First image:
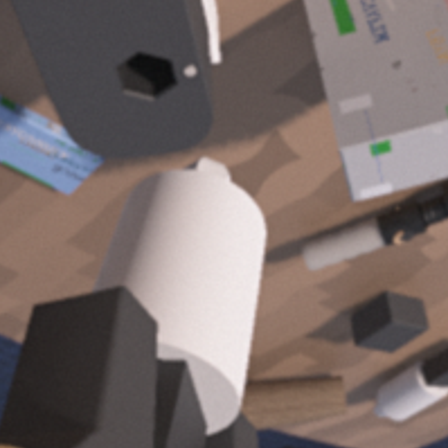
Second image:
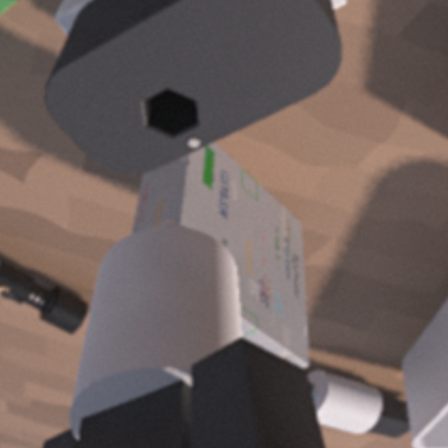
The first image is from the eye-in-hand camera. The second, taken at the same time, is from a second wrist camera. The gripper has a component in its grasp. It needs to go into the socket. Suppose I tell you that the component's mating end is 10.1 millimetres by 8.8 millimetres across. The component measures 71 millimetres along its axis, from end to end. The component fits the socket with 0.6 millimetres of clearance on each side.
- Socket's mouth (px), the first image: [146, 76]
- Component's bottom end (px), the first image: [206, 173]
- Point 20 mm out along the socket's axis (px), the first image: [141, 155]
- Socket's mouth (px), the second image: [170, 114]
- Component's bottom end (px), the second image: [169, 235]
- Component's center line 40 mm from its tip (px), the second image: [158, 405]
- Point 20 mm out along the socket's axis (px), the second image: [158, 185]
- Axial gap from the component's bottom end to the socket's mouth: 21.7 mm
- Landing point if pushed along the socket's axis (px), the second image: [180, 156]
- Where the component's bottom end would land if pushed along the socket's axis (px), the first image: [204, 86]
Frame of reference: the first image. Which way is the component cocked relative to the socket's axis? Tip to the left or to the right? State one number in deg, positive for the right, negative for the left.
10
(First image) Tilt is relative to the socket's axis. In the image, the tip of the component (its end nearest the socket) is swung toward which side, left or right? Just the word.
right
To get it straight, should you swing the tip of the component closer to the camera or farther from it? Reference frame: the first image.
closer
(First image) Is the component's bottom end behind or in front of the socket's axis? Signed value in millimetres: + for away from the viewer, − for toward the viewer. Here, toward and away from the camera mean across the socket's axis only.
2.3
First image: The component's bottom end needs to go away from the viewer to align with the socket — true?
No
